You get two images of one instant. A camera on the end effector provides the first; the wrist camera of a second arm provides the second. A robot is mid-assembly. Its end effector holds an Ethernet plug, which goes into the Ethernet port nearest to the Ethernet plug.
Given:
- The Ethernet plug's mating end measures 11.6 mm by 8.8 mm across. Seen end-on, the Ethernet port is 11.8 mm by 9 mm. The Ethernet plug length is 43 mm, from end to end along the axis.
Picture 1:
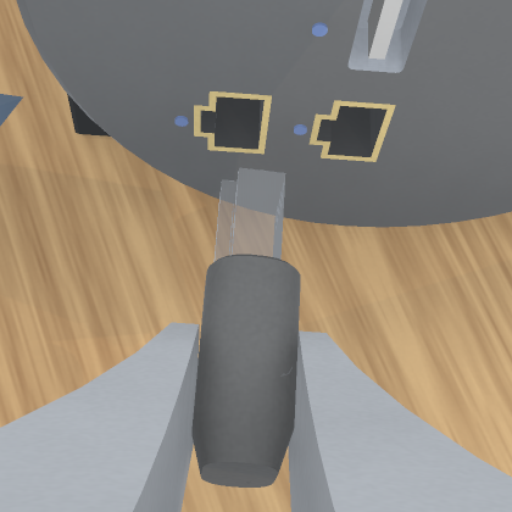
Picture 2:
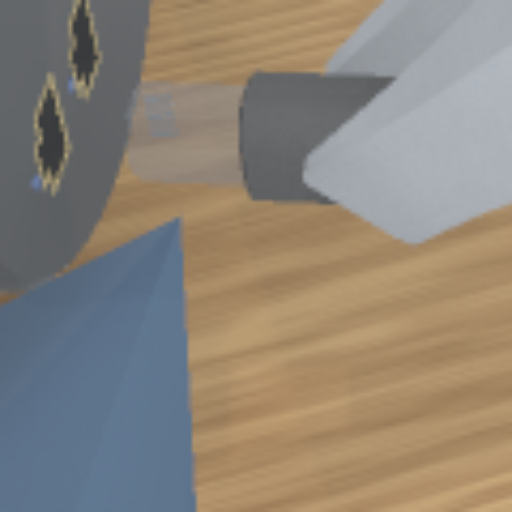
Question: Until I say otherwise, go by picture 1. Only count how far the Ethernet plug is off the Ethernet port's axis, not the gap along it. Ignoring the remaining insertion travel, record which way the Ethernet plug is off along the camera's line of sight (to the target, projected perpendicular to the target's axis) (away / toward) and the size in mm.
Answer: Away, 2.4 mm

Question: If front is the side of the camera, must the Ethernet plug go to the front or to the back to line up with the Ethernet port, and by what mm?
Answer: To the front, 2.4 mm.

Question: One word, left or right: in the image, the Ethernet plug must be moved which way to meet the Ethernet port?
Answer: left

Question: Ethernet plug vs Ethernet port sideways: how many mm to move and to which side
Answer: 3.4 mm, left
